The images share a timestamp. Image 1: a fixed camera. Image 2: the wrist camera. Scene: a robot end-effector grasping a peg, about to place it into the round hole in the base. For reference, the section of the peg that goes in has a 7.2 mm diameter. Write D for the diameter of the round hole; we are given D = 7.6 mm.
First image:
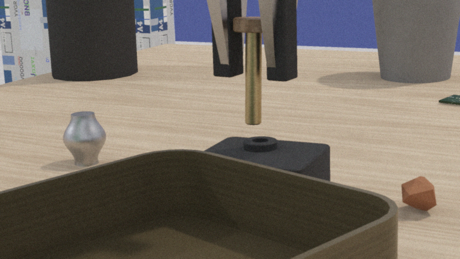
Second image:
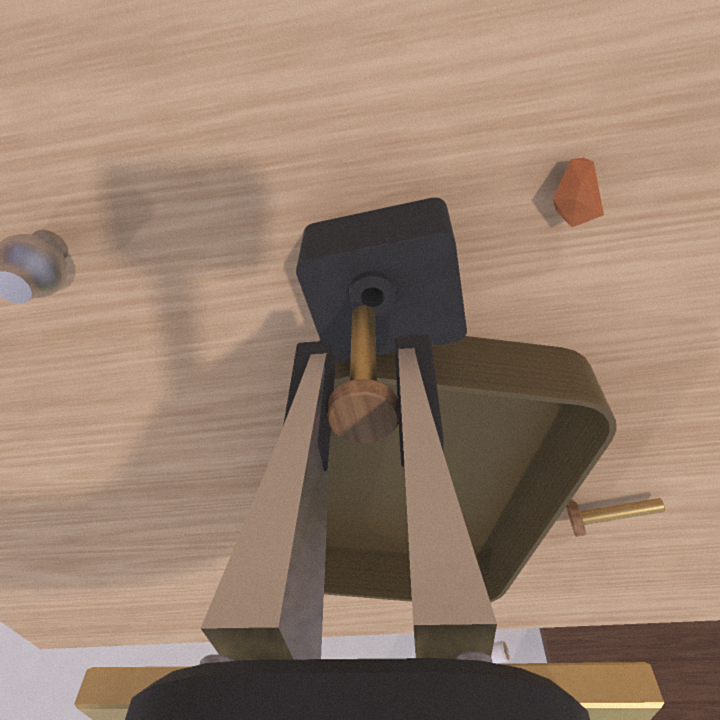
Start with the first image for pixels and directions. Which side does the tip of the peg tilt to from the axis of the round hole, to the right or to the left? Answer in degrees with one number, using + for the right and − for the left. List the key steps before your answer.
Tip at [253, 123]
30 mm back along its center line: [253, 55]
If it were straight, that would be at [251, 55]
The difference has a component of 2.4 px to the right
At about 2.32 px/mm, that's 2.4 / 2.32 = 1.0 mm
Its back end leans asin(1.0 / 30) = 2° that way, so its tip points to the left
So: -2

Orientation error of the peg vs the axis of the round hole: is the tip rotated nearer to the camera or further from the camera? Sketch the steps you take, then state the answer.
If it were straight, the peg would be seen about 77° from end-on
It's seen about 78° from end-on
Its back end leans 78 - 77 = 1° further from the camera, so its tip points nearer to the camera
So: Nearer

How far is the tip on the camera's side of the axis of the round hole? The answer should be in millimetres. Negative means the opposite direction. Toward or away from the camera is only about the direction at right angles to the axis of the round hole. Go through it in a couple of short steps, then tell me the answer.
The first image: tip at [253, 123], round hole at [260, 140]
The second image: tip at [363, 314], round hole at [372, 297]
Let g be the gap along the axis, d the offset away from the first image's camera, and s the offset to the right in the first image
s ≈ -2.9 mm
In the first image it looks 7.3 mm out along the axis: 0.97 g + 0.25 d = 7.3
In the second image it looks 5.1 mm out along the axis: 0.57 g - 0.67 d - 0.48 s = 5.1
Solving: g = 7.3 mm, d = 0.7 mm
So: -0.7
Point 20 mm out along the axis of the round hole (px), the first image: [259, 95]
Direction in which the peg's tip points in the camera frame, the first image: [0.00, 0.98, 0.21]
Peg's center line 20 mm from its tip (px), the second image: [363, 353]
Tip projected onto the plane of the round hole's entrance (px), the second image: [363, 300]
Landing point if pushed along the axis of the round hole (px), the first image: [253, 140]

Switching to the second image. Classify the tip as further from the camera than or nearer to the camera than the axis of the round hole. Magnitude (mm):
Further, 1.2 mm

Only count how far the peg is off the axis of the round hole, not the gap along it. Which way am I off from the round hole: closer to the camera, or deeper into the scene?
Deeper into the scene.

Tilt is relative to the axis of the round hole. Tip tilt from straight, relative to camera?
3° away from the camera.

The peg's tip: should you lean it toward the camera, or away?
toward
